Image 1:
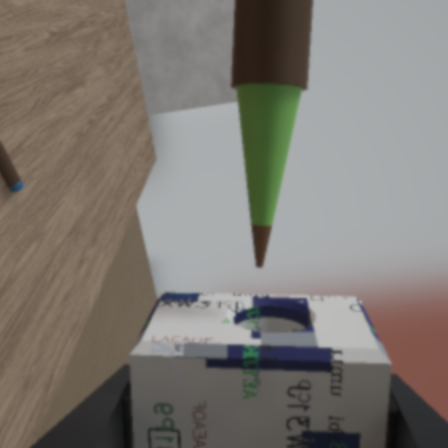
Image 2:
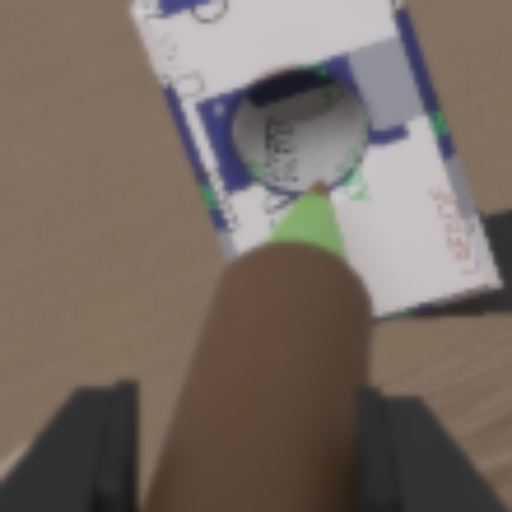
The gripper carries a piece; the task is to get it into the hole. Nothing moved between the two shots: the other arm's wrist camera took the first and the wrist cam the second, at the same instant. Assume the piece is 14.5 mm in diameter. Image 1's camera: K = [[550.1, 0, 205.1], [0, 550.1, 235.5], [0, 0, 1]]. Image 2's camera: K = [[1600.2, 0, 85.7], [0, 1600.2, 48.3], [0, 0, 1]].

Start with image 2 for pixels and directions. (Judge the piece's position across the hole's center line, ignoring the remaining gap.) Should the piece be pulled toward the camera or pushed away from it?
pulled
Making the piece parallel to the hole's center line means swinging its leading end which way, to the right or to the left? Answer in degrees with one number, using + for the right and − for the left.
-6
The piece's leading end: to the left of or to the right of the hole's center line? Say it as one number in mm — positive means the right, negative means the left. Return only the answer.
2
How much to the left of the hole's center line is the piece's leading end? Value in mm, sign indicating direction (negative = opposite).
-2
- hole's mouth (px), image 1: (271, 314)
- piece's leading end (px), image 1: (259, 267)
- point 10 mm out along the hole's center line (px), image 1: (272, 267)
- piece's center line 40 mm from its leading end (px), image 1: (270, 58)
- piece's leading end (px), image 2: (319, 185)
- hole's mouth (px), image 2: (301, 138)
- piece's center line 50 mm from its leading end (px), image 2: (275, 394)
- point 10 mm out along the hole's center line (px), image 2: (303, 166)
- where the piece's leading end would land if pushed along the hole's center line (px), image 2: (316, 155)
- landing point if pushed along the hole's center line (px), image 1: (258, 316)
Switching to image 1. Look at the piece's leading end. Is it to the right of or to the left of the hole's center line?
left
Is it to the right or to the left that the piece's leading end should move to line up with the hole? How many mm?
right, 3 mm
